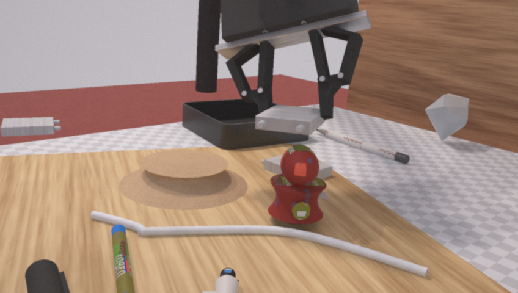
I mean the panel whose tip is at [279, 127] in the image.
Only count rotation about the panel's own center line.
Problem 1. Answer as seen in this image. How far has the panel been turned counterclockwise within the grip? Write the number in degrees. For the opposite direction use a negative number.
-15

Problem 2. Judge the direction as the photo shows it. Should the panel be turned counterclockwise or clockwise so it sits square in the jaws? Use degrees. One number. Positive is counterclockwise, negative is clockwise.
+15
